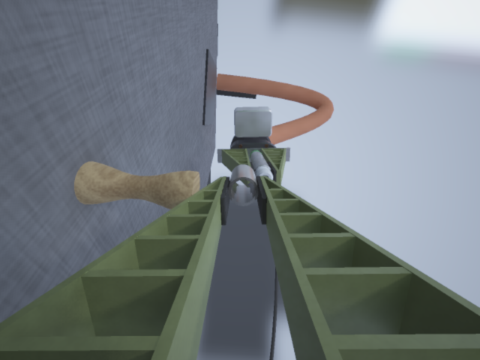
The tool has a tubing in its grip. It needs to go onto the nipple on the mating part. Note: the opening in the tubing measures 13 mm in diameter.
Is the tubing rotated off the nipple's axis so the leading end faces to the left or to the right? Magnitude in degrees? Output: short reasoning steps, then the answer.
Leading end at (243, 176)
30 mm back along its center line: (243, 189)
If it were straight, that would be at (243, 189)
The difference has a component of 0.0 px to the left
At about 1.84 px/mm, that's 0.0 / 1.84 = 0.0 mm
Its tail end leans asin(0.0 / 30) = 0° that way
Final answer: 0 degrees

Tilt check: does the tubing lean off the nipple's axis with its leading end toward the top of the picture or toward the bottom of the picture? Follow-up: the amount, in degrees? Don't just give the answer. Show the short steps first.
Leading end at (243, 176)
30 mm back along its center line: (243, 189)
If it were straight, that would be at (243, 189)
The difference has a component of 0.0 px toward the bottom of the picture
At about 1.75 px/mm, that's 0.0 / 1.75 = 0.0 mm
Its tail end leans asin(0.0 / 30) = 0° that way
Final answer: 0 degrees

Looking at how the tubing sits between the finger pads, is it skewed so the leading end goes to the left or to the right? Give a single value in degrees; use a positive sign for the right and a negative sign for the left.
0

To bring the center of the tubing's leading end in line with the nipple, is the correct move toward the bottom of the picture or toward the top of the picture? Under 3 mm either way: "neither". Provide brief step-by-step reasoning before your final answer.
Leading end at (243, 176), nipple at (264, 179)
Gap along the axis ≈ 9.4 mm
Pushed straight on, it lands at (243, 172)
Its miss has a component of 6.2 px toward the top of the picture
Scale that way ≈ 1.34 px/mm
Offset = 6.2 / 1.34 = 4.6 mm
Final answer: down

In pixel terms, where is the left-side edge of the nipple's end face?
(258, 179)

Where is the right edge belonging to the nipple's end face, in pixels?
(271, 179)

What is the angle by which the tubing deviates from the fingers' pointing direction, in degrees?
0

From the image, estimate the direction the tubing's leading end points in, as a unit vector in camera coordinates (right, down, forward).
[0.01, -0.26, 0.97]

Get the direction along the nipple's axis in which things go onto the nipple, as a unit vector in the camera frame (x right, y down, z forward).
[0.01, -0.26, 0.97]
